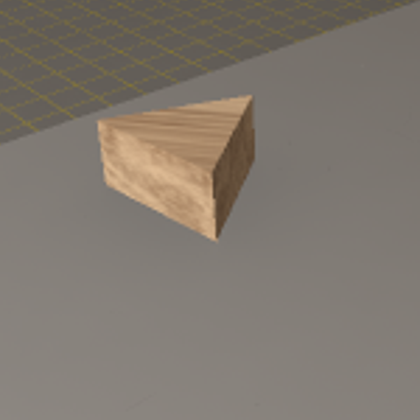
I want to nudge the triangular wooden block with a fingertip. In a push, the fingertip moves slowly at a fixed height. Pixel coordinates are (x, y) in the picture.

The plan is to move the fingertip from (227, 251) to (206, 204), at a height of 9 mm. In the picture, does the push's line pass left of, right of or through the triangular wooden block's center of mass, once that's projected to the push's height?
Through it

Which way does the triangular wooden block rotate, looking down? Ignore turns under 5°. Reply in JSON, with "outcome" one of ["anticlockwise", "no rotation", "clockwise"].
{"outcome": "no rotation"}
